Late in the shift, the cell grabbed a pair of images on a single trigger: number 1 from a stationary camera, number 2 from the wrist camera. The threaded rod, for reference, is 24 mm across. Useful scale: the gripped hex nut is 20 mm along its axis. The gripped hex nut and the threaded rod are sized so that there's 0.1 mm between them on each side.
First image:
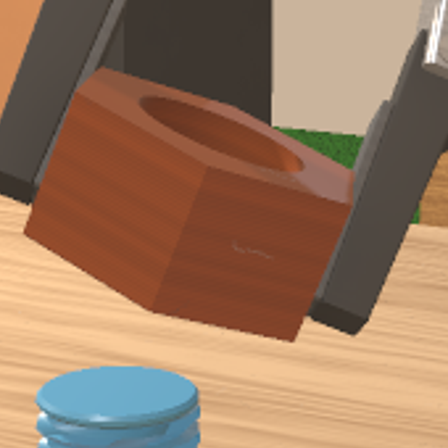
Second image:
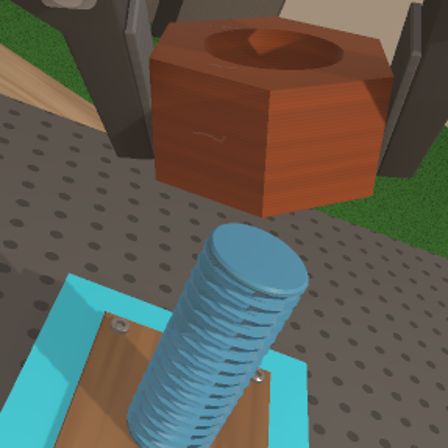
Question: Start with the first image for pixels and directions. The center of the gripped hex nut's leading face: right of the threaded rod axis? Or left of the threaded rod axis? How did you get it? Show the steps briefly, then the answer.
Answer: Lower end at (168, 268), threaded rod at (118, 389)
Gap along the axis ≈ 18.3 mm
Pushed straight on, it lands at (169, 393)
Its miss has a component of 51.0 px right
Scale that way ≈ 7.1 px/mm
Offset = 51.0 / 7.1 = 7.2 mm
Answer: Right
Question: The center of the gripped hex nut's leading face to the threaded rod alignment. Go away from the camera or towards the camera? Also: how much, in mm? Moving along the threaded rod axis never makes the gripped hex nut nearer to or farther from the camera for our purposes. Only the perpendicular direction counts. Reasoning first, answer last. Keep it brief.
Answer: The first image: lower end at (168, 268), threaded rod at (118, 389)
The second image: lower end at (266, 163), threaded rod at (261, 255)
Let g be the gap along the axis, d the offset away from the first image's camera, and s the offset to the right in the first image
s ≈ 7.2 mm
In the first image it looks 16.7 mm out along the axis: 0.95 g + 0.33 d - 0.01 s = 16.7
In the second image it looks 15.7 mm out along the axis: 0.88 g - 0.45 d - 0.16 s = 15.7
Solving: g = 18.3 mm, d = -1.7 mm
Answer: 1.7 mm away
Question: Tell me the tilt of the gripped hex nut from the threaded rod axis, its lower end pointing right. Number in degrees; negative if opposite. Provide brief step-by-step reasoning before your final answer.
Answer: Lower end at (168, 268)
20 mm back along its center line: (221, 136)
If it were straight, that would be at (167, 125)
The difference has a component of 53.9 px right
At about 7.44 px/mm, that's 53.9 / 7.44 = 7.2 mm
Its top leans asin(7.2 / 20) = 21° that way, so its lower end points left
Answer: -21
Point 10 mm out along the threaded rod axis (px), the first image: (117, 322)
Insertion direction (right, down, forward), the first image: [-0.02, 0.95, 0.31]
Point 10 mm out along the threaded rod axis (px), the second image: (281, 216)
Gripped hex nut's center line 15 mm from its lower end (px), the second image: (271, 81)
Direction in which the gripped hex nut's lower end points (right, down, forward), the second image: [-0.07, 0.75, 0.66]
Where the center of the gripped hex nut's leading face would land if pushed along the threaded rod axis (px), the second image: (229, 239)
